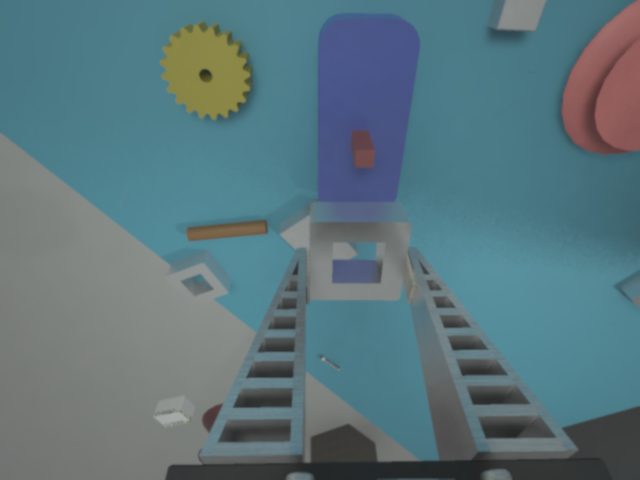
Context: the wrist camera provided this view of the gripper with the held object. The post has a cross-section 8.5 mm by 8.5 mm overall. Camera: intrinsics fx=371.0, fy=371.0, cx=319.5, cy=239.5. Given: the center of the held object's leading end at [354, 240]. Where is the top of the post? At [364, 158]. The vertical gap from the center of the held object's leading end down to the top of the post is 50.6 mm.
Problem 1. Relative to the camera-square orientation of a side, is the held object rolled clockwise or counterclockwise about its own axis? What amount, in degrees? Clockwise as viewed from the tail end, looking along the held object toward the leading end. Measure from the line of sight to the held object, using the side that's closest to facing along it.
Clockwise, 10 degrees

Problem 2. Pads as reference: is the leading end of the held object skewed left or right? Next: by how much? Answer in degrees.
Right, 1 degree

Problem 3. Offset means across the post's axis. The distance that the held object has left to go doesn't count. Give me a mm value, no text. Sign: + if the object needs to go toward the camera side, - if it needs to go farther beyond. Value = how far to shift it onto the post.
5

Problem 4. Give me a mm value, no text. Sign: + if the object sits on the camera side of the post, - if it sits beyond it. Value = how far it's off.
-5

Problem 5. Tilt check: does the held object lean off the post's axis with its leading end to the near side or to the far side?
Far side

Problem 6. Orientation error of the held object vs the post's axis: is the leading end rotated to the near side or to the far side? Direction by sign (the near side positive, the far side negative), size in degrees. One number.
-5

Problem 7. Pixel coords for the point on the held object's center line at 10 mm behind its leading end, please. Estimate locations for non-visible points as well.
[356, 256]

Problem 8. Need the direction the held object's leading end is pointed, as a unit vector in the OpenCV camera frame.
[0.00, -0.54, 0.84]

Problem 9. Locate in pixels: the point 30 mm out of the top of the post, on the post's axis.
[373, 192]

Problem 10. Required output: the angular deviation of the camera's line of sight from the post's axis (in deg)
26 degrees

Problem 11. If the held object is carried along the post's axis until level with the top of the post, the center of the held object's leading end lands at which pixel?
[344, 174]
